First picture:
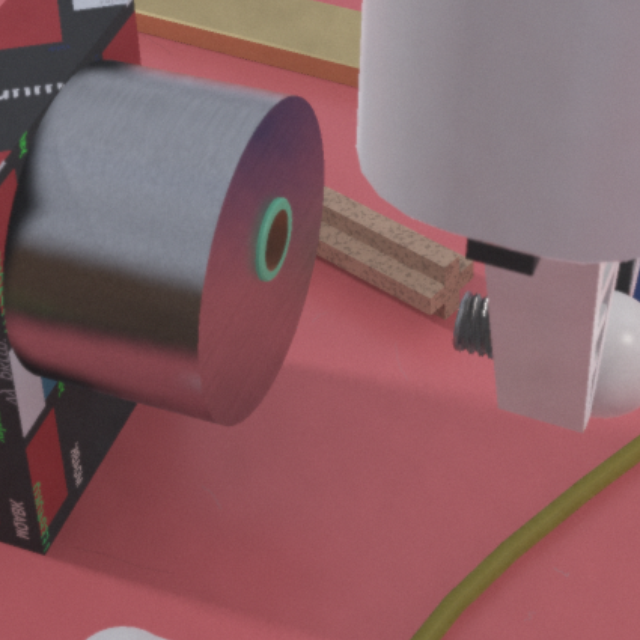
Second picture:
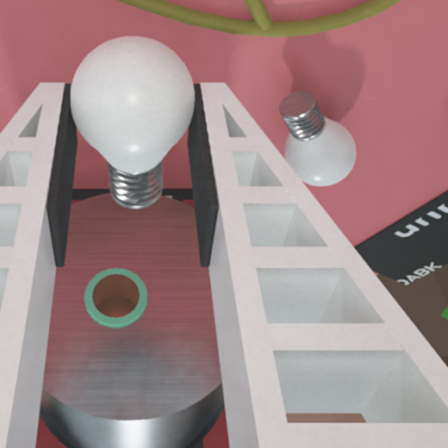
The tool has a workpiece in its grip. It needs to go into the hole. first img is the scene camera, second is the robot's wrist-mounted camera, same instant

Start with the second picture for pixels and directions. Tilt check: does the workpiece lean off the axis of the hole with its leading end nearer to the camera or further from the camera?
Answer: nearer
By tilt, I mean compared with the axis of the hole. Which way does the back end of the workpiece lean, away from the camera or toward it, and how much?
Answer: Away from the camera, 2.1 degrees.
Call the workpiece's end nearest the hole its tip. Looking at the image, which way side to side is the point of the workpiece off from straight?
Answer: Right
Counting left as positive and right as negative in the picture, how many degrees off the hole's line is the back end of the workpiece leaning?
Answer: 1.7°
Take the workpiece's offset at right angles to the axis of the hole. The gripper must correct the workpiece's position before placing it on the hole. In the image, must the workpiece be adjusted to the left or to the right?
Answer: To the left
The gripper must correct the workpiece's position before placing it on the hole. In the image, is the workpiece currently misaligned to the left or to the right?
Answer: To the right
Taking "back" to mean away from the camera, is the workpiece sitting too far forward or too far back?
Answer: too far back
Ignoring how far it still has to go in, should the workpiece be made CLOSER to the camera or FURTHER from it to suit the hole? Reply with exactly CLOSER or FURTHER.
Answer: CLOSER
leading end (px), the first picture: x=460, y=320
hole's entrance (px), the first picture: x=277, y=240
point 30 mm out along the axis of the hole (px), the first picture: x=424, y=273
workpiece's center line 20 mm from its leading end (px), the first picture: x=567, y=345
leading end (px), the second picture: x=136, y=189
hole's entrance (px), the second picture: x=115, y=295
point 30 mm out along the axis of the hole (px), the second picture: x=113, y=230
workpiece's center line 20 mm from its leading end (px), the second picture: x=133, y=122
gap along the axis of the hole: 38.6 mm
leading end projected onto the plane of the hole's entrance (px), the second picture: x=135, y=278
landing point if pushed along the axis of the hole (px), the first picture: x=268, y=275
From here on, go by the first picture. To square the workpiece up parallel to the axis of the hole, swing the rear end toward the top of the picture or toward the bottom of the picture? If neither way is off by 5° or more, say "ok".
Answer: ok
